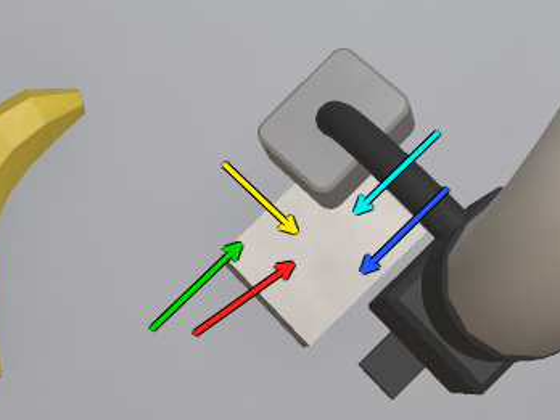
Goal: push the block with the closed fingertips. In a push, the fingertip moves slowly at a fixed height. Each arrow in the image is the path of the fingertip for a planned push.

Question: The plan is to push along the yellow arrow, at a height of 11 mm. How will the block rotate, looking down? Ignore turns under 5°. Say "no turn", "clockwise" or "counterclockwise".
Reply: no turn
